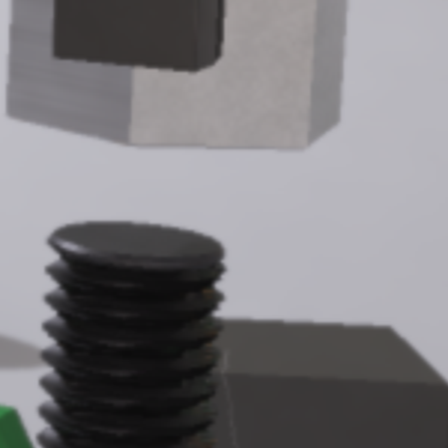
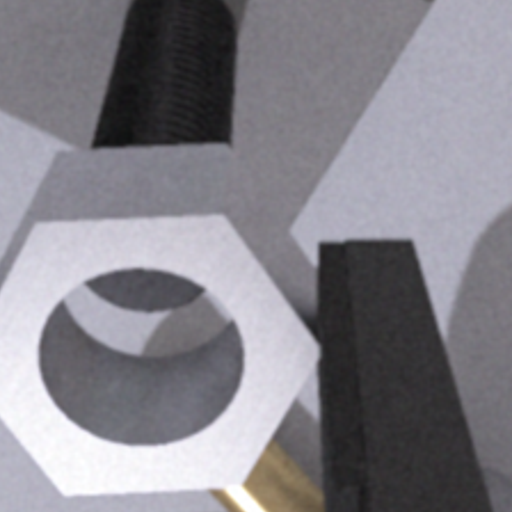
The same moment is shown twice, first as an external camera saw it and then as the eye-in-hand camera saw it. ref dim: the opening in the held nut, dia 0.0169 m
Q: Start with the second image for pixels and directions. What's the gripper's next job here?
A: Move the held nut 1.0 mm to the left and 3.2 mm away from the viewer. Then push it straight on.
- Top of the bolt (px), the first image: (137, 238)
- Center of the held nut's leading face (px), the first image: (173, 122)
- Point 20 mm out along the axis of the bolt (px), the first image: (150, 13)
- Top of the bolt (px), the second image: (146, 246)
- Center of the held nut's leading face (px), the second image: (152, 275)
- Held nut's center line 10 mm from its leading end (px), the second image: (144, 335)
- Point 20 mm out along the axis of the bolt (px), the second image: (128, 360)
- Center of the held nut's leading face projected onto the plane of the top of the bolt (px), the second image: (160, 218)
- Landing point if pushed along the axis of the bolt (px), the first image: (166, 245)

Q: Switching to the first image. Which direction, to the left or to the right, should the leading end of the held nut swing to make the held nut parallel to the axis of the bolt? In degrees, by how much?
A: 0°

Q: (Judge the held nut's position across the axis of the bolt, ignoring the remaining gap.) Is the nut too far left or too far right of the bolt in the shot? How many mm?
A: Right, 2.5 mm

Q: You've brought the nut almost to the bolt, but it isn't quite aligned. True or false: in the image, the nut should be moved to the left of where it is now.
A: True
